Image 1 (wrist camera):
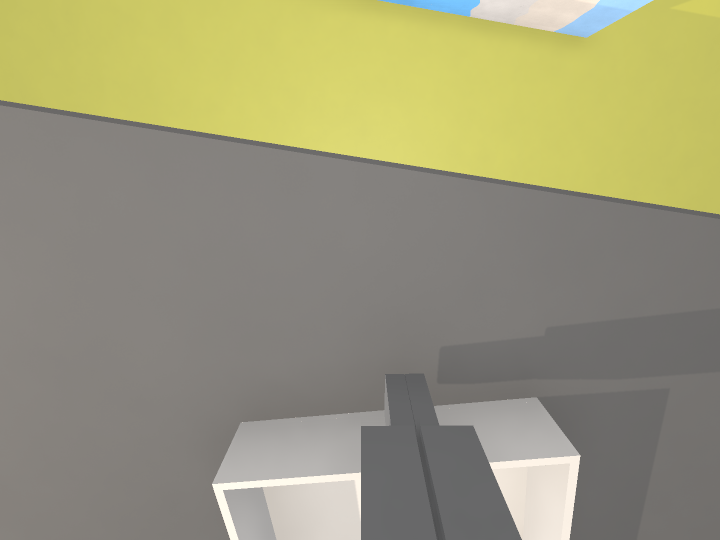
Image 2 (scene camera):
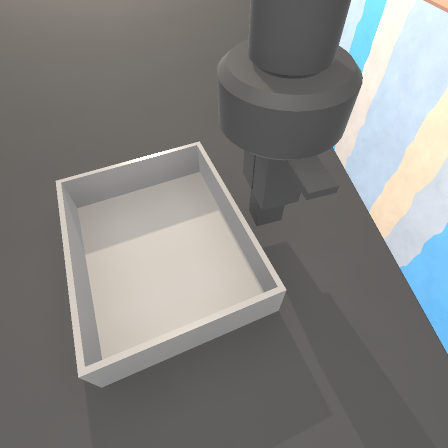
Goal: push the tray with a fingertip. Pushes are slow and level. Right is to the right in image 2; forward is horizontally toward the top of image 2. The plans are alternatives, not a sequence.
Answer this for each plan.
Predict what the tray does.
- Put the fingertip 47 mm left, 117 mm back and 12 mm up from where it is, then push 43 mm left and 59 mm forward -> It slides, and turns clockwise by about 10° (seen from above).
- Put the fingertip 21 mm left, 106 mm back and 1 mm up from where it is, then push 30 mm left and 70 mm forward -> It slides, and turns counterclockwise by about 10° (seen from above).
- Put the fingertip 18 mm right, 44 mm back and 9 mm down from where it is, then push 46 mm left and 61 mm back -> It slides, and turns clockwise by about 30° (seen from above).
